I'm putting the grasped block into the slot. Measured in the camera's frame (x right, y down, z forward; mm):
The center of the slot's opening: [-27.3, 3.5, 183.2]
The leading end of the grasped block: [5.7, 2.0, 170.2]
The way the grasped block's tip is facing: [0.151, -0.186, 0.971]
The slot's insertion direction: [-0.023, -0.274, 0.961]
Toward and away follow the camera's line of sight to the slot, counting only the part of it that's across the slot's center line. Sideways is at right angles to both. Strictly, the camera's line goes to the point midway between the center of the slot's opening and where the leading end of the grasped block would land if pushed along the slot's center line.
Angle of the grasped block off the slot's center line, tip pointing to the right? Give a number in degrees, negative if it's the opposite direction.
11
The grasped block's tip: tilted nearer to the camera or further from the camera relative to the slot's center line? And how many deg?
4° further
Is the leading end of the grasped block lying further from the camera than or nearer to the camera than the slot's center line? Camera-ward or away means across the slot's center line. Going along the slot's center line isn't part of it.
Nearer
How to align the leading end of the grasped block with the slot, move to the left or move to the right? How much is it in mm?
31.7 mm left
